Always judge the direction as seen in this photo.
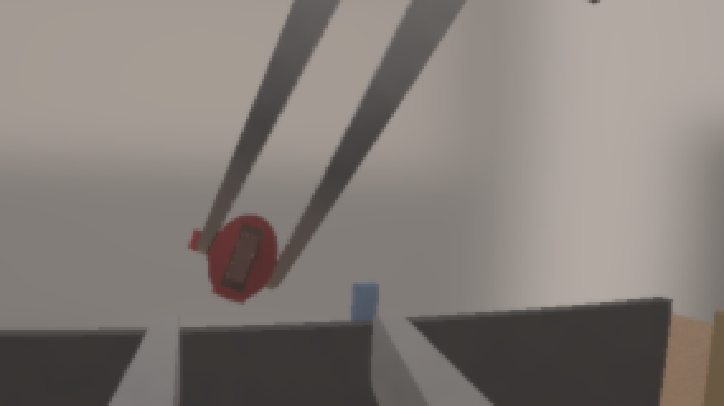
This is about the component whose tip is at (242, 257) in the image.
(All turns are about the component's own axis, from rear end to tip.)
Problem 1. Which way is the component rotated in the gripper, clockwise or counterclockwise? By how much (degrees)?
counterclockwise, 7°
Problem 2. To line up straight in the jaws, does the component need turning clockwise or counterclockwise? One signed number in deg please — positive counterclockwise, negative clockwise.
-7
